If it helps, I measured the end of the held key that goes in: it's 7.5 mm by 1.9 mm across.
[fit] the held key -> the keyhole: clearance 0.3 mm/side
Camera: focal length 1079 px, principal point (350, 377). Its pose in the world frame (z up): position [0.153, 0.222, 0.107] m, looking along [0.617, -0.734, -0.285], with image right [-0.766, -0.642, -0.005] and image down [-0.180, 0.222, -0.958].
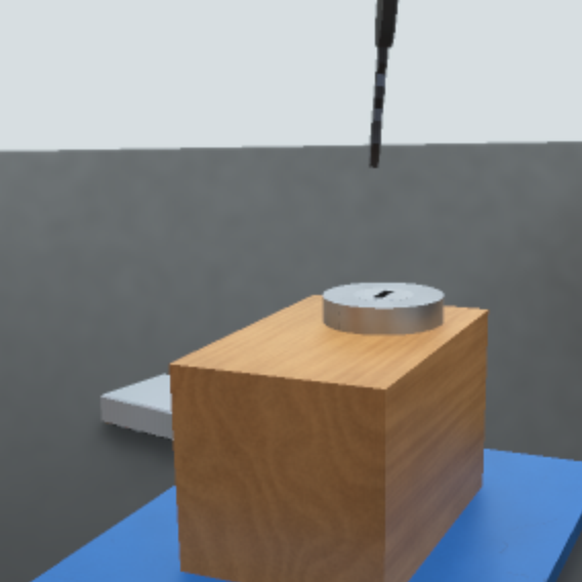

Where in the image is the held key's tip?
(373, 166)

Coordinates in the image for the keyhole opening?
(383, 294)

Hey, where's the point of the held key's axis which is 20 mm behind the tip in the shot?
(381, 71)

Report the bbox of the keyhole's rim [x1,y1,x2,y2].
[371, 290, 394, 298]

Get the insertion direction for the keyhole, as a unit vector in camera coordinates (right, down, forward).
[0.00, 0.96, 0.29]

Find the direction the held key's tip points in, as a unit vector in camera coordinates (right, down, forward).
[-0.08, 0.95, 0.32]

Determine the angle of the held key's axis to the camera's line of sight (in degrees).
83°

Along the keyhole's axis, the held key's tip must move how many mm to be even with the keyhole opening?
28.1 mm

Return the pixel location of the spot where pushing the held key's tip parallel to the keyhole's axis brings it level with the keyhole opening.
(373, 293)

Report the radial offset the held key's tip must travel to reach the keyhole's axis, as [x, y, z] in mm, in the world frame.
[-2.6, -0.4, 0.0]

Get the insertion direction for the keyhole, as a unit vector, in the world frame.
[0.00, 0.00, -1.00]

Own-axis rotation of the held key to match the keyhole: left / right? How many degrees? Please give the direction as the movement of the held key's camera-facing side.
Can't tell exactly from this view: probably between 35° left and 7° left. A closer look or another angle would help.

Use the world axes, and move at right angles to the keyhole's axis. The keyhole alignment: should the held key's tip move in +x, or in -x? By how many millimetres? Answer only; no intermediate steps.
-x, 2.6 mm

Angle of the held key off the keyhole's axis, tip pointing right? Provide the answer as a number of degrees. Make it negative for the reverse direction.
-5

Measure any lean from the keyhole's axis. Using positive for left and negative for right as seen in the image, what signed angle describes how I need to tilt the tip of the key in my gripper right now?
-5°

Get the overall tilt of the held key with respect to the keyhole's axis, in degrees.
5°
